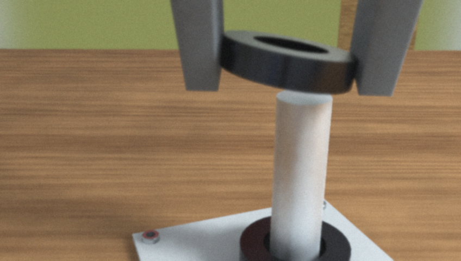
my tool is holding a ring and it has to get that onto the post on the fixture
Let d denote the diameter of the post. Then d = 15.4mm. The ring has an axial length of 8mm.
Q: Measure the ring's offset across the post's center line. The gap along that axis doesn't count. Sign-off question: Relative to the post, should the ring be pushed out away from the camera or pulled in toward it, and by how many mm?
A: Out away from the camera, 7.0 mm
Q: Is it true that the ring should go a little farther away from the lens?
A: Yes
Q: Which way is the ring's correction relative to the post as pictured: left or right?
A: Right
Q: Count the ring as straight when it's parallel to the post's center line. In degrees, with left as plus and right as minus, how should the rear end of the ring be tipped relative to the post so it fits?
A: +9°
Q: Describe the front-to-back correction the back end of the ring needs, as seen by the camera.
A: Leaning toward the camera
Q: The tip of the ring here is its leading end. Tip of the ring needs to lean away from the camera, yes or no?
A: Yes
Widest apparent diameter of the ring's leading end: 135 px
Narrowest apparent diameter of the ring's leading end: 26 px
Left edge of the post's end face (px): (276, 95)
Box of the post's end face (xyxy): [276, 88, 332, 105]
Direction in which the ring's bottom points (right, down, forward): [-0.17, 0.93, 0.32]
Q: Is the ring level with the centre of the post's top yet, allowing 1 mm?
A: No
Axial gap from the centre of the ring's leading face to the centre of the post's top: 7.6 mm
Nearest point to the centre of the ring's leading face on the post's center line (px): (305, 69)
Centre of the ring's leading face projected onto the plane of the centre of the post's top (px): (283, 103)
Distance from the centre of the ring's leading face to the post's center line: 8.9 mm
